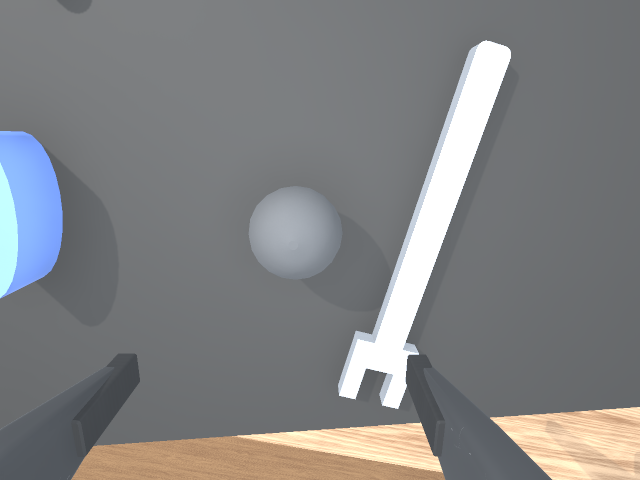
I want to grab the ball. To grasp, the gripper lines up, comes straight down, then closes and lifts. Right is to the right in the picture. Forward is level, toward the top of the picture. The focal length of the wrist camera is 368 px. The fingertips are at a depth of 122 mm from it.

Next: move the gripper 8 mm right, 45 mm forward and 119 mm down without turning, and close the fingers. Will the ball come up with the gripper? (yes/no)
no

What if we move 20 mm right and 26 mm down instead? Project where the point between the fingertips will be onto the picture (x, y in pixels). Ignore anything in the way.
(329, 328)

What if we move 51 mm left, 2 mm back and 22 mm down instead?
(146, 340)

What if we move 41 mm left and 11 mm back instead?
(152, 397)
